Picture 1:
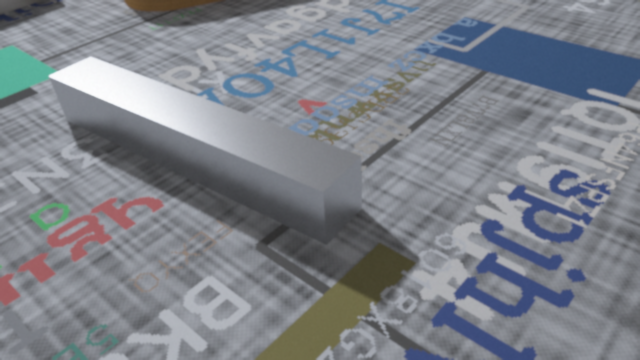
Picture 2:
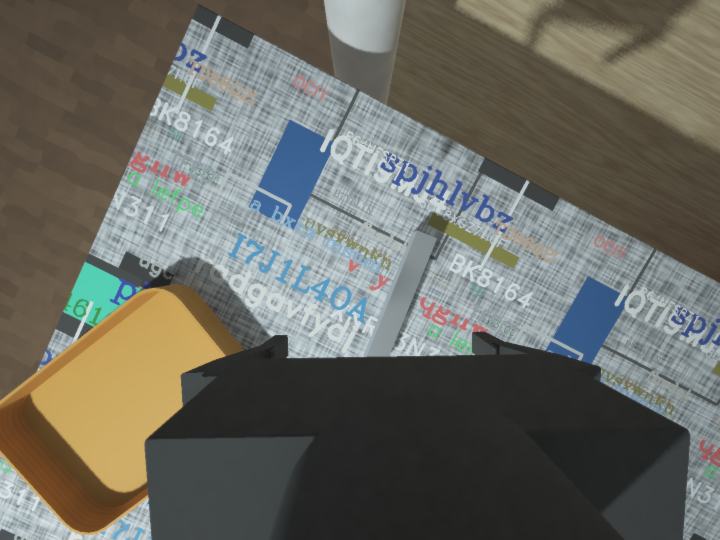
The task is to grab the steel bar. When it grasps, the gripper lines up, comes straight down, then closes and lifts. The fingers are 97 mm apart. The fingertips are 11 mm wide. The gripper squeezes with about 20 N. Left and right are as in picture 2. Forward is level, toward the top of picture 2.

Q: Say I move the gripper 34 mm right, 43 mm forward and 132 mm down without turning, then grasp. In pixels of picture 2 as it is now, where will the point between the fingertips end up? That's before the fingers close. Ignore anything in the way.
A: (403, 257)

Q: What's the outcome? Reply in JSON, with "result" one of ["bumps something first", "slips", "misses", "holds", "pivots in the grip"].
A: {"result": "pivots in the grip"}
